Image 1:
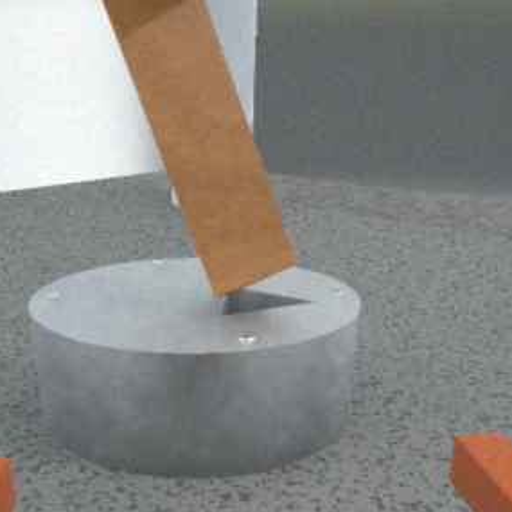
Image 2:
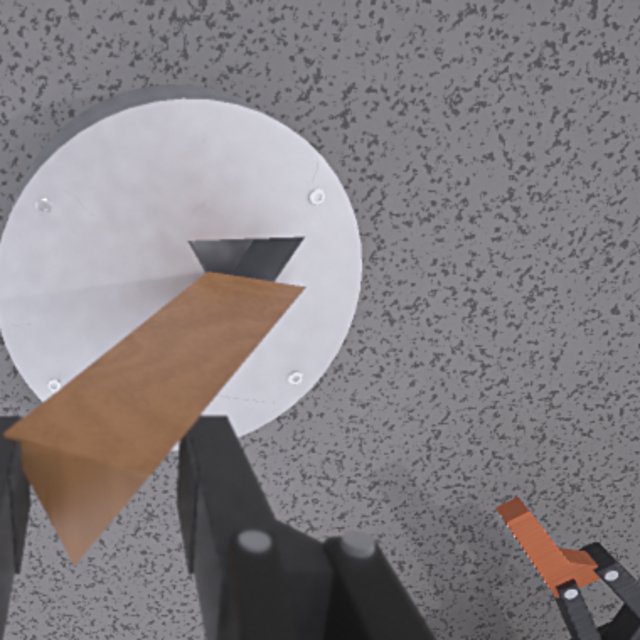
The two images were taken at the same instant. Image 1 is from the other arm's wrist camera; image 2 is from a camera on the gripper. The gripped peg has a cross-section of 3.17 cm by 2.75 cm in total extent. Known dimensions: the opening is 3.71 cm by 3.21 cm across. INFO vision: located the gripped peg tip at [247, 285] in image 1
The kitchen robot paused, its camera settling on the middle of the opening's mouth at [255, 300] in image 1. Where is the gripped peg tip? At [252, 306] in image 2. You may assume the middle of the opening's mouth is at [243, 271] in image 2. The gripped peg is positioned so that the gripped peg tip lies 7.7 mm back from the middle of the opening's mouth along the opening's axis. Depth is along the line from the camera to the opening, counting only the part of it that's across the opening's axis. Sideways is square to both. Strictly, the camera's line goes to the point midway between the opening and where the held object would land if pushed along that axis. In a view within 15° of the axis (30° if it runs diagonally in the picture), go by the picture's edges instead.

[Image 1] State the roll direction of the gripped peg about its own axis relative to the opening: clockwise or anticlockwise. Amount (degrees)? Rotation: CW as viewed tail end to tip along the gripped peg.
2 degrees clockwise
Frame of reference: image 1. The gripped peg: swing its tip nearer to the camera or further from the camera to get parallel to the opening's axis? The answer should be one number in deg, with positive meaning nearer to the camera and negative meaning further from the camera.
-17
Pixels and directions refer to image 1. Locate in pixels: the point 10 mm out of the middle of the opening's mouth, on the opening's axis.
[256, 272]
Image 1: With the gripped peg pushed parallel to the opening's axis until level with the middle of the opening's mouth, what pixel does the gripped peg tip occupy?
[246, 307]
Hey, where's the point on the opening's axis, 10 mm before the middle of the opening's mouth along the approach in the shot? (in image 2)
[250, 281]
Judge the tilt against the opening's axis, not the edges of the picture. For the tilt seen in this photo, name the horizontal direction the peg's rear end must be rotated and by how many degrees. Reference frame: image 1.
Right, 23°
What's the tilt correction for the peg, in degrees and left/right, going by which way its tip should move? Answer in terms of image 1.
23° left
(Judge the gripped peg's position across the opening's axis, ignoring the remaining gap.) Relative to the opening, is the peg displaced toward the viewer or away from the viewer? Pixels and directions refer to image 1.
Toward the viewer
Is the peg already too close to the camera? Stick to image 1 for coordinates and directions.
Yes
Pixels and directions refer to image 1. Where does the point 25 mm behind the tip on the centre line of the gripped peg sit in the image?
[220, 213]
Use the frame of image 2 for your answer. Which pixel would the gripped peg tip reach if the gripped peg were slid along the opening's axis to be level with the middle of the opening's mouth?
[247, 298]
